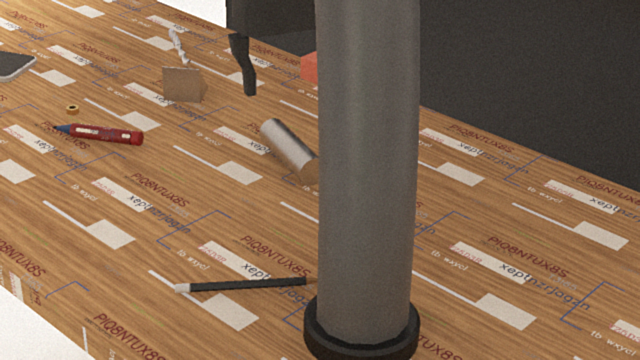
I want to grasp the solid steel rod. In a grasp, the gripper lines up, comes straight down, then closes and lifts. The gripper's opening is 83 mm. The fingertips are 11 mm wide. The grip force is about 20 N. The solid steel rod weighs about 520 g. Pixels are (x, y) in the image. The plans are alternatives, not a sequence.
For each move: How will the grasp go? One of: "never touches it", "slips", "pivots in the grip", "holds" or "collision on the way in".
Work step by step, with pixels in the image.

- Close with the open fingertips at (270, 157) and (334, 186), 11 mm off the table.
Way in: clear.
The fingers overlap it by 19 mm from their tips.
They meet a corner or a slope.
That's too steep for friction to hold.
Answer: slips

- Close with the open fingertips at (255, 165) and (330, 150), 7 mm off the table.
Way in: clear.
The fingers overlap it by 23 mm from their tips.
Width at the pads: 29 mm
Once gripped, the pads press on it head-on.
Weight: about 520 g
Center of mass: (291, 150), 0 mm horizontally from the middle of where it's gripped
The pads can hold that.
Answer: holds

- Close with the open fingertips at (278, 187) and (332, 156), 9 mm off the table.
Way in: clear.
The fingers overlap it by 21 mm from their tips.
Width at the pads: 37 mm
Once gripped, the pads press on it about 20° from head-on.
Weight: about 520 g
Center of mass: (291, 150), 34 mm horizontally from the middle of where it's gripped
That's more twist than the pads can resist.
Answer: pivots in the grip

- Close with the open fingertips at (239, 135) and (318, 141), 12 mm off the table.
Way in: clear.
The fingers overlap it by 18 mm from their tips.
Width at the pads: 40 mm
Once gripped, the pads press on it about 15° from head-on.
Weight: about 520 g
Center of mass: (291, 150), 36 mm horizontally from the middle of where it's gripped
That's more twist than the pads can resist.
Answer: pivots in the grip

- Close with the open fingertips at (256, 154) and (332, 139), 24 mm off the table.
Way in: clear.
The fingers overlap it by 6 mm from their tips.
They meet a corner or a slope.
That's too steep for friction to hold.
Answer: slips

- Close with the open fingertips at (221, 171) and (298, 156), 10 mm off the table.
Way in: a finger hits the solid steel rod at (301, 142).
Answer: collision on the way in
